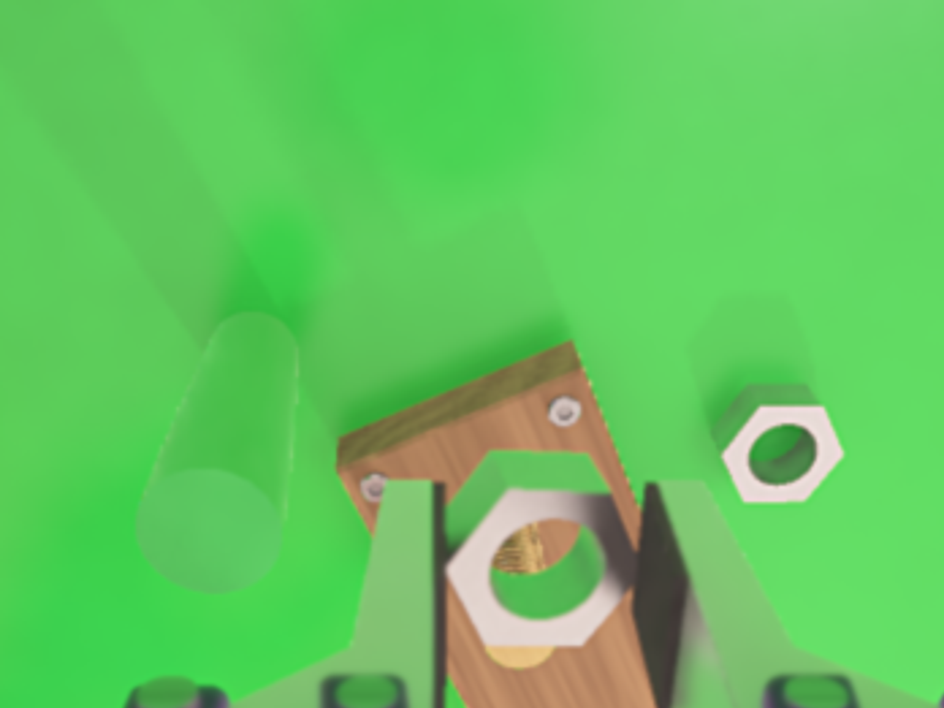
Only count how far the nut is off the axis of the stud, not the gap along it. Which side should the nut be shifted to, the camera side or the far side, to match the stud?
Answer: The far side, 40.4 mm.

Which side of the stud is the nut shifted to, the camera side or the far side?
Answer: The camera side, 40.4 mm.

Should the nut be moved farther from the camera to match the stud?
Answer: Yes

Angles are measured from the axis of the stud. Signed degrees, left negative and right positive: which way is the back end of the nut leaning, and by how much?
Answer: +7.1°

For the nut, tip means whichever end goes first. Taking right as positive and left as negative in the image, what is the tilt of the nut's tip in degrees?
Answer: -7.1°

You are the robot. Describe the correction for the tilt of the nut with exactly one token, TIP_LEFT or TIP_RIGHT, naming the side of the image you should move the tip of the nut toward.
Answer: TIP_RIGHT
